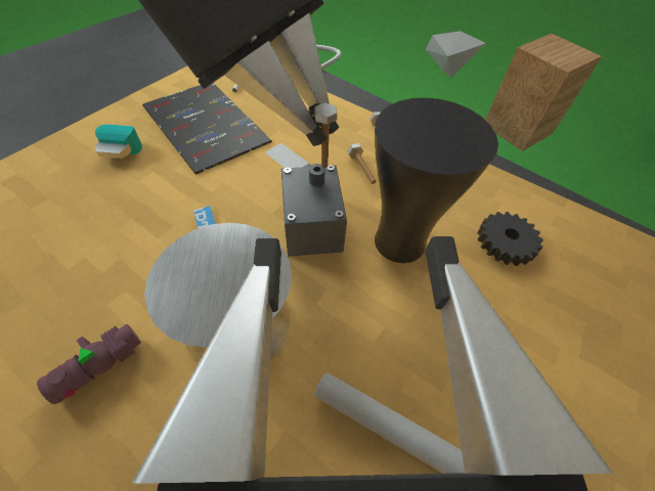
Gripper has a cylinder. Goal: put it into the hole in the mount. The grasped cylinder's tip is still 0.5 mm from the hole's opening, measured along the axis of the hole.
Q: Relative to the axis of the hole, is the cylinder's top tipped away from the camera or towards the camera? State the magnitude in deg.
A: 1° towards
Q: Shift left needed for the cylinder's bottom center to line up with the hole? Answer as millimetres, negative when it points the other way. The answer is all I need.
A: 6
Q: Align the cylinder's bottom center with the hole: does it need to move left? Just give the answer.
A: yes
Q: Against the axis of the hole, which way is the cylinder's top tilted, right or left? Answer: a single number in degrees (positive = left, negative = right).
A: 0
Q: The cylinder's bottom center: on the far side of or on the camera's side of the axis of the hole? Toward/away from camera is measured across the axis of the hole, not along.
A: far side
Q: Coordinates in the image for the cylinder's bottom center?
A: [324, 165]
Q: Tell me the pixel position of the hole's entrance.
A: [317, 169]
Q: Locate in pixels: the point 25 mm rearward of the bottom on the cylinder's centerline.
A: [325, 140]
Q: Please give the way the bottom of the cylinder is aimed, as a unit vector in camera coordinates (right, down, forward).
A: [-0.02, 0.58, 0.82]
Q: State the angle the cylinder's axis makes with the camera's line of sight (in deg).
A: 48
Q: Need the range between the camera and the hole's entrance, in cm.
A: 29.3 cm
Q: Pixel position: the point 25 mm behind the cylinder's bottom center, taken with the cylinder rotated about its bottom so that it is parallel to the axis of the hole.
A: [325, 139]
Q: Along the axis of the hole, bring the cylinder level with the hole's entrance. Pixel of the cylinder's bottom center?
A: [324, 165]
